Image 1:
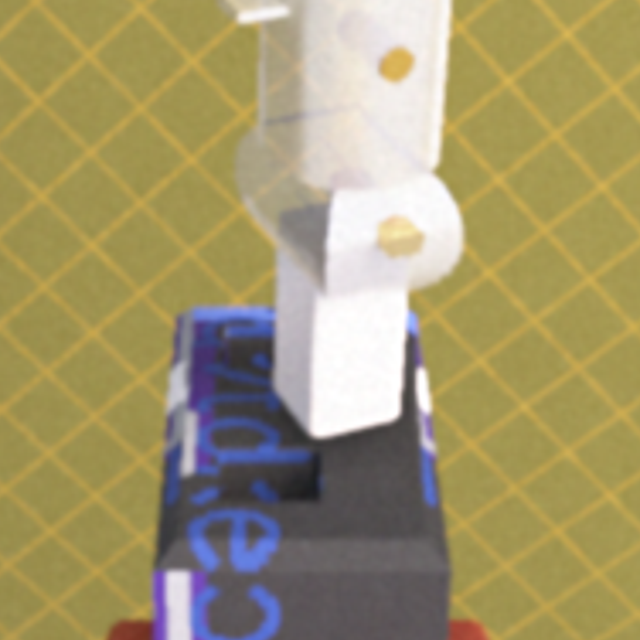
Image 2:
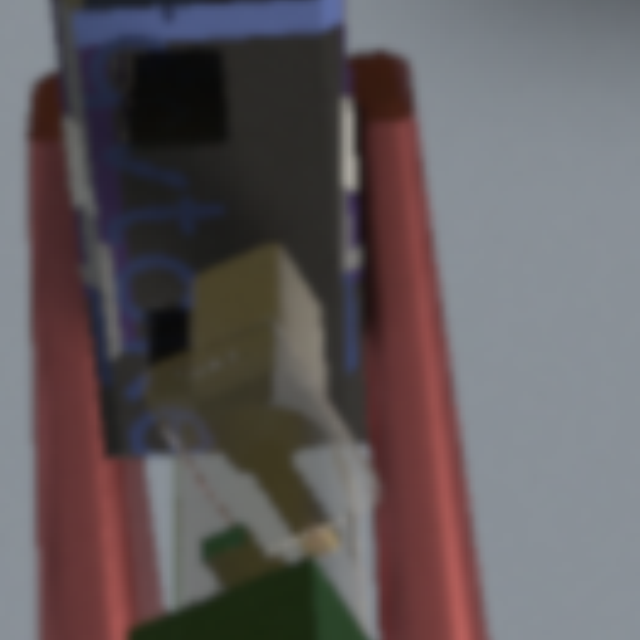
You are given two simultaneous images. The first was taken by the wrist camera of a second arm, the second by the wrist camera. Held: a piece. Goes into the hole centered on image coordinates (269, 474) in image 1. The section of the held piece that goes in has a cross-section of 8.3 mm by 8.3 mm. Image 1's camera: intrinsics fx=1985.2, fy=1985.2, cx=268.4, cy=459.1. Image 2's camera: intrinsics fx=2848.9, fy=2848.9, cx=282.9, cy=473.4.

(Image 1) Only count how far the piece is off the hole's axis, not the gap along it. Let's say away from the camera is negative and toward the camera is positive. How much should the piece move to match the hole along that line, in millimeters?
+7.0 mm
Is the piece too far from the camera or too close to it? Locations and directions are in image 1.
Too far from the camera, by 7.0 mm.
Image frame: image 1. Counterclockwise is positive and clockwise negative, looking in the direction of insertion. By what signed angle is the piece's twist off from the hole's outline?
+24°
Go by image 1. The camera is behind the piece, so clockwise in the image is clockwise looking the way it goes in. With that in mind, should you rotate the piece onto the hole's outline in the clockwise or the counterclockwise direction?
Rotate it in the clockwise direction.
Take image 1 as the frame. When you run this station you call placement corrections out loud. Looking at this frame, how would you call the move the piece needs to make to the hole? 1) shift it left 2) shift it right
1
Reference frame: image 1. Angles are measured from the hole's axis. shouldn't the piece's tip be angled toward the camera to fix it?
yes
